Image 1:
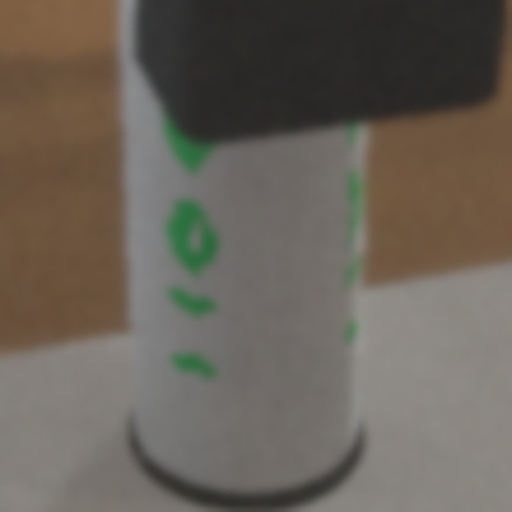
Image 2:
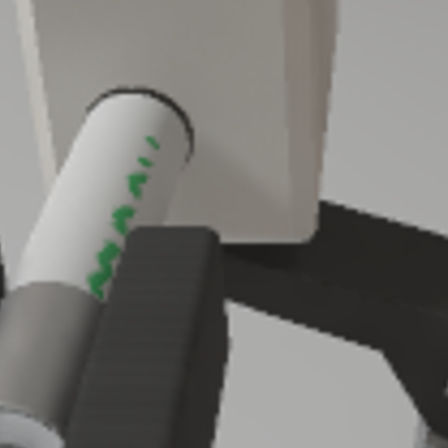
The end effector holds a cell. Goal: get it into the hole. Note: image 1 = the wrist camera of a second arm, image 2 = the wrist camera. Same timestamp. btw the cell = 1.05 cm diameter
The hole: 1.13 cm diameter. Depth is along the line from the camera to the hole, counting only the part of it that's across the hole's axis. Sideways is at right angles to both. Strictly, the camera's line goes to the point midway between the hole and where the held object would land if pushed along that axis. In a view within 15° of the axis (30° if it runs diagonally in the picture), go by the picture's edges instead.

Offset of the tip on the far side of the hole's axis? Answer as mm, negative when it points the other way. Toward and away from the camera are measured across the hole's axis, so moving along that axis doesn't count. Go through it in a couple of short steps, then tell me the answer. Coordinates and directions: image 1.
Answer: Image 1: tip at [245, 425], hole at [245, 432]
Image 2: tip at [136, 138], hole at [137, 136]
Let g be the gap along the axis, d the offset away from image 1's camera, and s the offset to the right in image 1
s ≈ 0.0 mm
In image 1 it looks 0.3 mm out along the axis: 0.75 g + 0.66 d = 0.3
In image 2 it looks 0.0 mm across the axis (right is positive): -1.0 d - 0.04 s = 0.0
Solving: g = 0.4 mm, d = 0.0 mm
So: 0.0
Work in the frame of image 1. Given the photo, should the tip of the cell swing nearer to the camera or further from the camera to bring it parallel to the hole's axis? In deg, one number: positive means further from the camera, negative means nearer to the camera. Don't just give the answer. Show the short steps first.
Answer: Tip at [245, 425]
10 mm back along its center line: [244, 250]
If it were straight, that would be at [248, 255]
The difference has a component of 5.2 px further from the camera
At about 13.21 px/mm, that's 5.2 / 13.21 = 0.4 mm
Its tail end leans asin(0.4 / 10) = 2° that way, so its tip points nearer to the camera
So: 2
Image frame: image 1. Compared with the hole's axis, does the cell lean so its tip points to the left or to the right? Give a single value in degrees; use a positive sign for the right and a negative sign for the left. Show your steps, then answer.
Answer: Tip at [245, 425]
10 mm back along its center line: [244, 250]
If it were straight, that would be at [248, 255]
The difference has a component of 3.7 px to the left
At about 22.24 px/mm, that's 3.7 / 22.24 = 0.2 mm
Its tail end leans asin(0.2 / 10) = 1° that way, so its tip points to the right
So: 1
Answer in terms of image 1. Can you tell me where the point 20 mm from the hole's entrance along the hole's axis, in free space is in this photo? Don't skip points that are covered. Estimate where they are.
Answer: [250, 75]
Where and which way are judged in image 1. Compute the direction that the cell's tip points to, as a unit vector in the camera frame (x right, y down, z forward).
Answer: [0.07, 0.88, 0.46]
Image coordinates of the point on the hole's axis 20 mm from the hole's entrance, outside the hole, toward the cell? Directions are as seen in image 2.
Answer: [98, 257]
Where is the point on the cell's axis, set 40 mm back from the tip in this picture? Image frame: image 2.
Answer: [26, 421]
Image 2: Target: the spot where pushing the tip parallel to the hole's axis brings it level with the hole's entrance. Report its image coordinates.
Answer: [137, 136]
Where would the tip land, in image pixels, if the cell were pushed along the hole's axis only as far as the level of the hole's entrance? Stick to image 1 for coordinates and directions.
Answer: [245, 431]
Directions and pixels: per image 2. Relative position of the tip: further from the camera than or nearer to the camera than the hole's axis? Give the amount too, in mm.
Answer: 0.0 mm
